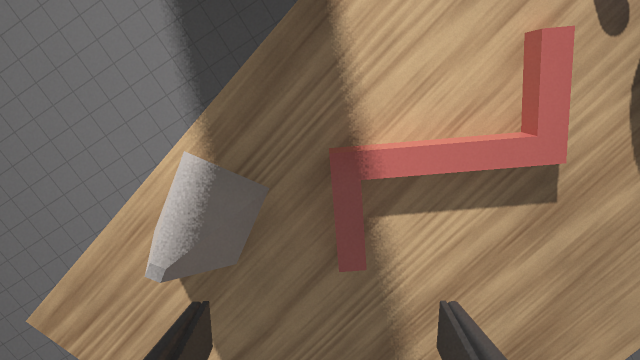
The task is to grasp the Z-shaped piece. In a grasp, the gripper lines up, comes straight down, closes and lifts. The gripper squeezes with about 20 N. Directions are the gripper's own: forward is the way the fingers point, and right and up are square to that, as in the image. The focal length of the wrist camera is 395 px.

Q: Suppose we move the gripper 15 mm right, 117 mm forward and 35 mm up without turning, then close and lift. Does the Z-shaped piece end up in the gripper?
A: No

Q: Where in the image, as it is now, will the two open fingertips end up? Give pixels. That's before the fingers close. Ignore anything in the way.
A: (290, 145) and (409, 145)

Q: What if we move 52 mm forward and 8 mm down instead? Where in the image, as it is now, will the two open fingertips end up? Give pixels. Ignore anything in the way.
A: (246, 268) and (402, 268)

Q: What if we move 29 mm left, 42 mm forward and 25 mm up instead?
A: (161, 203) and (335, 202)

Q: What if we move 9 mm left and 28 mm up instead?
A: (174, 235) and (413, 234)

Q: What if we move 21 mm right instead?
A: (280, 323) and (507, 323)

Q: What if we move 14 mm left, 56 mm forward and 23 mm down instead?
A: (219, 295) and (368, 295)
